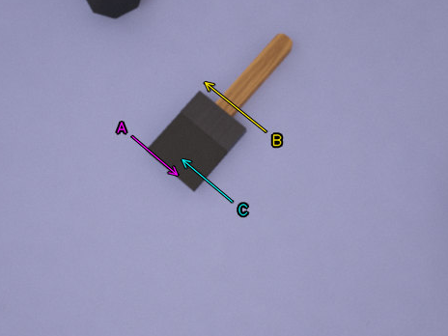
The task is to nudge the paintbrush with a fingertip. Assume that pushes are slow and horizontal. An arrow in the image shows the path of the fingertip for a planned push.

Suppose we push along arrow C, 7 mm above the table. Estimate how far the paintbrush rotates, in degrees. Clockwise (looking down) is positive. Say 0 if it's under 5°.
20
